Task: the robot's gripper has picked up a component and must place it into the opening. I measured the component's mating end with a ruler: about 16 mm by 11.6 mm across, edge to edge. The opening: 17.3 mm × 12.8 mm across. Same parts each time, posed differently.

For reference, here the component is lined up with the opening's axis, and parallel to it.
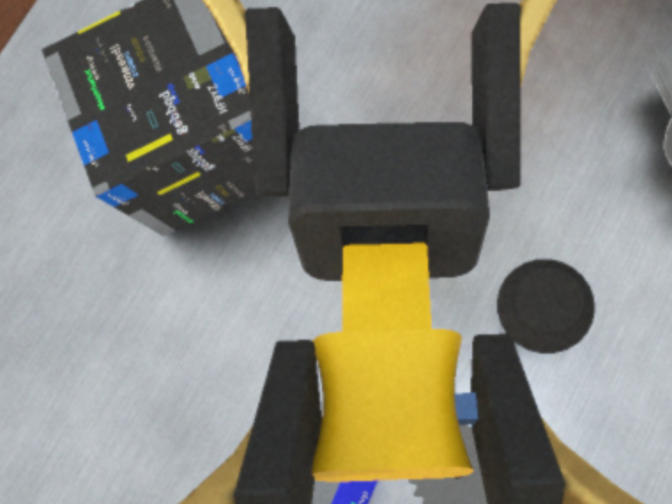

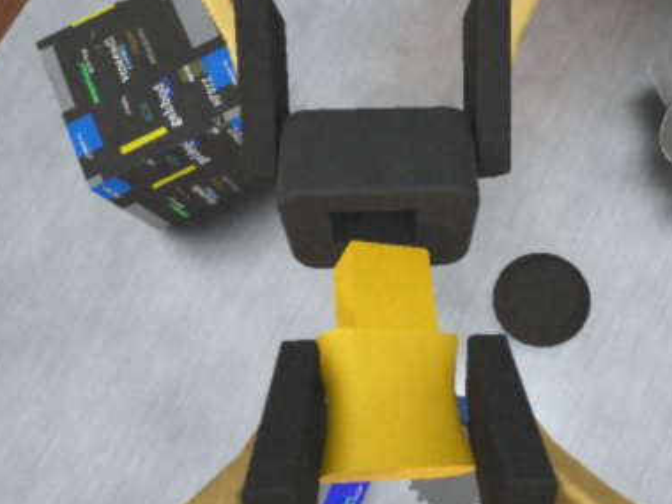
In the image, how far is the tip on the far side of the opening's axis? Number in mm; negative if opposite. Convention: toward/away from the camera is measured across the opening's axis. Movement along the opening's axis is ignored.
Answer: +1.7

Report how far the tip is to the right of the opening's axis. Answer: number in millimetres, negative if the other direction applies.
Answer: +0.9

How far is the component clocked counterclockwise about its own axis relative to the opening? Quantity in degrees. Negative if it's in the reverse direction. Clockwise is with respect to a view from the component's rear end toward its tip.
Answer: -21

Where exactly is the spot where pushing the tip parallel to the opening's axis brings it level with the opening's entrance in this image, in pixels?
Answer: (379, 232)

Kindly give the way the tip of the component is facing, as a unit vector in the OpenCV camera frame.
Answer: [-0.09, -0.90, 0.42]

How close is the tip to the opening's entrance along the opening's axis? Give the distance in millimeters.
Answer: 6.0 mm
